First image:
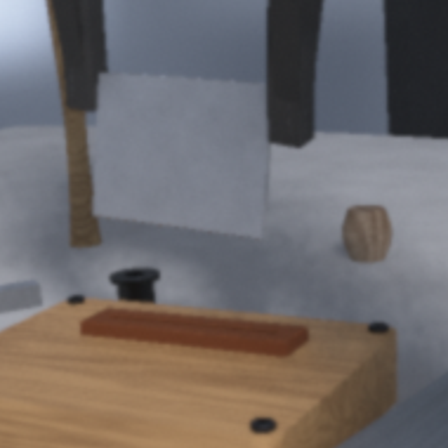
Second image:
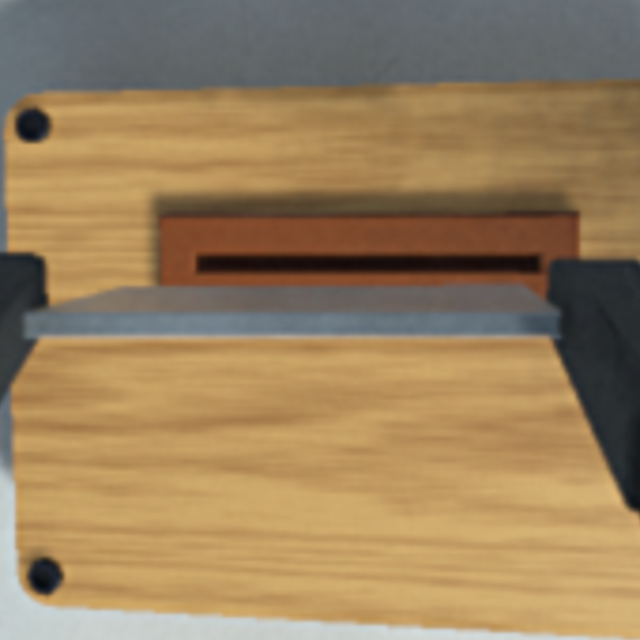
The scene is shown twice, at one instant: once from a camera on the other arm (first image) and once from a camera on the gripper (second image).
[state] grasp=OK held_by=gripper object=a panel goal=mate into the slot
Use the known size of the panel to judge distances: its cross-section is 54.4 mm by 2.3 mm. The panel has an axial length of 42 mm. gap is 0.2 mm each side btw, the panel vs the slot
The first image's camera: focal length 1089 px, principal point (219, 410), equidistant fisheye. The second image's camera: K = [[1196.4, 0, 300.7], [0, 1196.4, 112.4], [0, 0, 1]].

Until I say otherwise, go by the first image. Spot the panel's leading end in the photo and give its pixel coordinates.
(175, 226)
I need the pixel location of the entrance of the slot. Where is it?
(190, 323)
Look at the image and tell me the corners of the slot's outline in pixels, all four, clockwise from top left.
(107, 316), (112, 314), (279, 330), (274, 333)
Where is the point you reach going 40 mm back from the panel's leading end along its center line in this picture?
(183, 84)
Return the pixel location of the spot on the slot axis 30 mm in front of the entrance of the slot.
(182, 220)
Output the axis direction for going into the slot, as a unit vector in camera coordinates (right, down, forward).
[0.06, 0.93, 0.37]
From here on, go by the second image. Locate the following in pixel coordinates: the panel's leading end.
(319, 294)
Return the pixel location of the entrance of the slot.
(363, 263)
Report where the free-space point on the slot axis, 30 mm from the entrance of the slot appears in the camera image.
(335, 295)
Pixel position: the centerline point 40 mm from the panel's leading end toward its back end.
(288, 322)
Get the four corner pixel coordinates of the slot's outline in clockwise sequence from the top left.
(195, 254), (539, 254), (540, 272), (195, 271)
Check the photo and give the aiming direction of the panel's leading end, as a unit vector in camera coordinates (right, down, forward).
[0.09, 0.08, 0.99]
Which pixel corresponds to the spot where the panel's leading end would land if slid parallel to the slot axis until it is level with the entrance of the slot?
(348, 263)
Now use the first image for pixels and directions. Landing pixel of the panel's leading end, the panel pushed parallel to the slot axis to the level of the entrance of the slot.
(182, 322)
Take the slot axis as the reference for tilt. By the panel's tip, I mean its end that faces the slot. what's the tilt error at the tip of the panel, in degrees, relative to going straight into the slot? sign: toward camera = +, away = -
+2°
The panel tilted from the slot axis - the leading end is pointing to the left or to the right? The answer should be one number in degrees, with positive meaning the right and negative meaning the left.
-7
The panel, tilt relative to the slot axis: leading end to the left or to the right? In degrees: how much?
Left, 7°
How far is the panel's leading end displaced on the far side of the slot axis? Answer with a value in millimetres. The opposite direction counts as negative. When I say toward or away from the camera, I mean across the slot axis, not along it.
1.1
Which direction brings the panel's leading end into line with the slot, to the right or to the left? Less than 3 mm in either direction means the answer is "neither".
neither
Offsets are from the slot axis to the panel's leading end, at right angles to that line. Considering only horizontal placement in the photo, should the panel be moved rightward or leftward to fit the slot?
It should be moved rightward.
